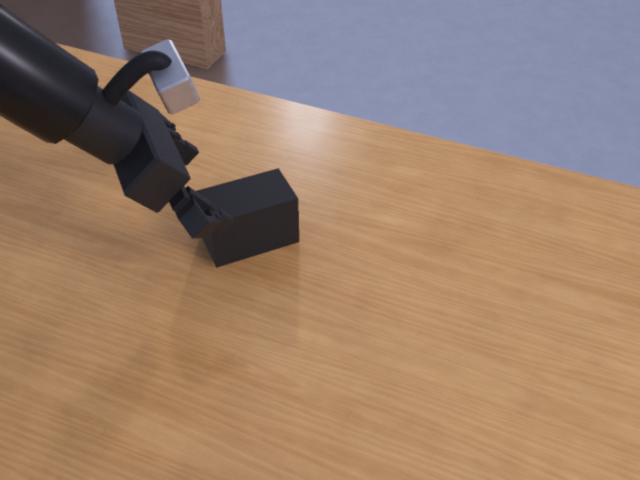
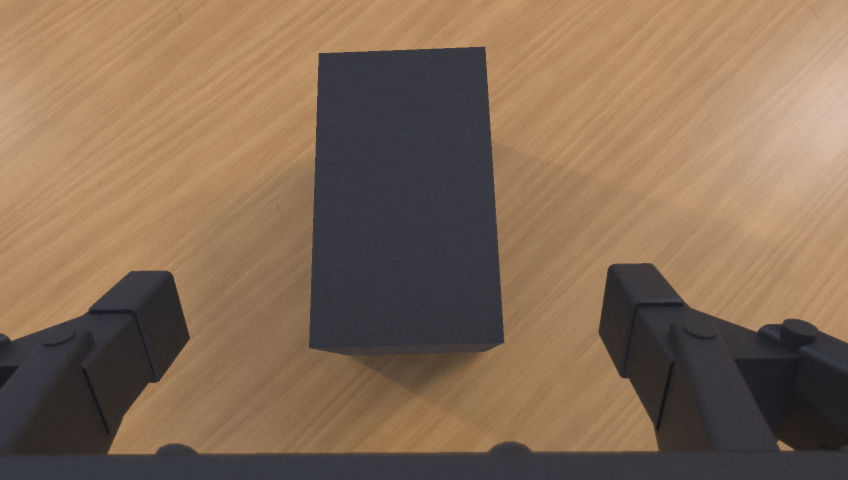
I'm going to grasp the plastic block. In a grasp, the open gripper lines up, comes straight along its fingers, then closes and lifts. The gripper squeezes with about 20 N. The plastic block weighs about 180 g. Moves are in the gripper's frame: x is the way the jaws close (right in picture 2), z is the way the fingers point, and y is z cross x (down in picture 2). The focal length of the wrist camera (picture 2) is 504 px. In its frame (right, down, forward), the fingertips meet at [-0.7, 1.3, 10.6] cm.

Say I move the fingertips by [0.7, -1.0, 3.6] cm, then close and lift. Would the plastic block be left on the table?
No

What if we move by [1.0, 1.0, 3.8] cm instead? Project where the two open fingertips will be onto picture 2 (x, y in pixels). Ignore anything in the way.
[282, 263] and [591, 259]

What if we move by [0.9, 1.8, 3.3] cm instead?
[280, 295] and [590, 291]
